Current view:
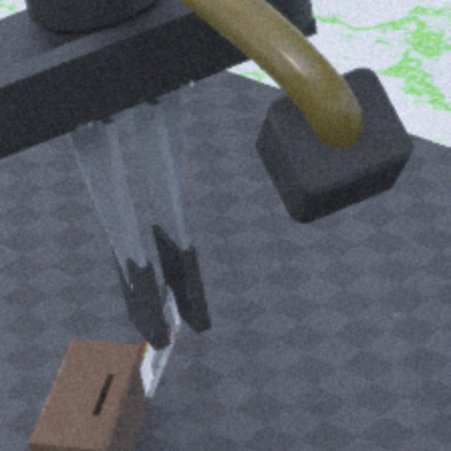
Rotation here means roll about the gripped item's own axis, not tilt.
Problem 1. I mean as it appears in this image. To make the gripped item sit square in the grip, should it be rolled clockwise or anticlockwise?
anticlockwise
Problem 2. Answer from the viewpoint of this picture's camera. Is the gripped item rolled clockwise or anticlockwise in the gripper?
clockwise
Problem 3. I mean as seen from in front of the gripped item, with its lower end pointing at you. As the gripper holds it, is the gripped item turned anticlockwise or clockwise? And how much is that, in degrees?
18 deg anticlockwise
